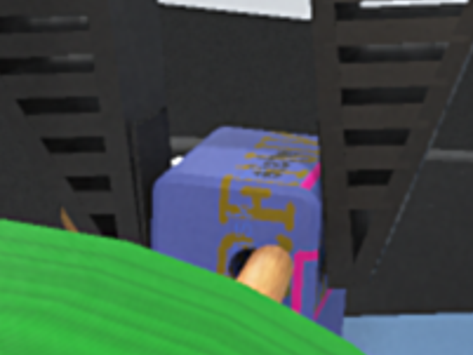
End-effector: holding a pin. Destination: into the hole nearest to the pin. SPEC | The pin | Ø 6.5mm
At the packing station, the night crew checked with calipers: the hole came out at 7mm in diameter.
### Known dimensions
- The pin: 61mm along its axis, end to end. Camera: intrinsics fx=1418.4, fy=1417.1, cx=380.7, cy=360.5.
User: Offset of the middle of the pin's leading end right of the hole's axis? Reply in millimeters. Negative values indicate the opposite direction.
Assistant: 3.5
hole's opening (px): [251, 270]
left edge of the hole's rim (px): [228, 269]
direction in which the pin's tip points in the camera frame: [0.02, -0.25, 0.97]
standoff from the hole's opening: 3.1 mm
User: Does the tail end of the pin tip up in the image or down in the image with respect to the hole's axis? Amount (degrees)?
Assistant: 7° up
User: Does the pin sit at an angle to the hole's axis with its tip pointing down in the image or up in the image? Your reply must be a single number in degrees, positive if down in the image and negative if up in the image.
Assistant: 7
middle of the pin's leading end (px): [270, 267]
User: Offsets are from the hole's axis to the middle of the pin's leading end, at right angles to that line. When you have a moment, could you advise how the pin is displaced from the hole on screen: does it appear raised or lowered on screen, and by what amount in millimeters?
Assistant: Raised, 1.6 mm
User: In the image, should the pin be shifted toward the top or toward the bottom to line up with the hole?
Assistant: Toward the bottom
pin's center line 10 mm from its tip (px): [264, 281]
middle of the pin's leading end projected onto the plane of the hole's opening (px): [275, 261]
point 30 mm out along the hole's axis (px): [199, 341]
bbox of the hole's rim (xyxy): [228, 247, 275, 293]
